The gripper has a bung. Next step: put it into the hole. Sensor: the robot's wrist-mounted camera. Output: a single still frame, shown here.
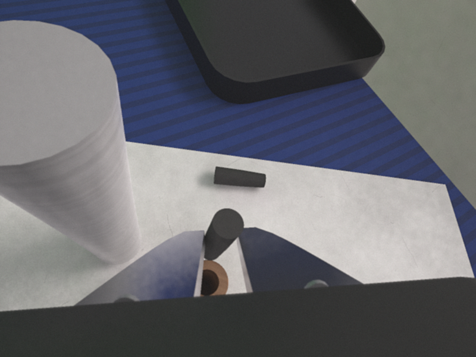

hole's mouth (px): [206, 282]
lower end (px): [210, 250]
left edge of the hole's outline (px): [193, 281]
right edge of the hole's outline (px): [219, 282]
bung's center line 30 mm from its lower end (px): [224, 228]
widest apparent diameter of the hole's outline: 26 px
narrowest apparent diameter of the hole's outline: 25 px
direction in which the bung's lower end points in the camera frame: [-0.27, 0.48, 0.83]
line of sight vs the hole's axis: 9.2 degrees
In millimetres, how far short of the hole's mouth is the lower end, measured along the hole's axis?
Can't tell exactly when looking along the axis: about 0 to 12 mm. A look from the side would help.
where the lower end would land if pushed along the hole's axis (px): [209, 252]
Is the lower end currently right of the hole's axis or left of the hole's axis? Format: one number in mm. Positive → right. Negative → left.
+0.6
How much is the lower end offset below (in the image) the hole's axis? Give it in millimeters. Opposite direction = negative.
-14.2
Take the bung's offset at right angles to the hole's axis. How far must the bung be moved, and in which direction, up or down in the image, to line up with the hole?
14.2 mm down
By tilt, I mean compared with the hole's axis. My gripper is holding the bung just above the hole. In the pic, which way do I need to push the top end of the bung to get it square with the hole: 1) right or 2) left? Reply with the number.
2
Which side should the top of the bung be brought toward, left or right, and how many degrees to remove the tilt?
Left, 4.8°
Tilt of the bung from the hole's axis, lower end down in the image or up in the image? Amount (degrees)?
down, 3.5 degrees
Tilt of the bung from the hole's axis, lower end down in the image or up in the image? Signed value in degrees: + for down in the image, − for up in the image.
+3.5
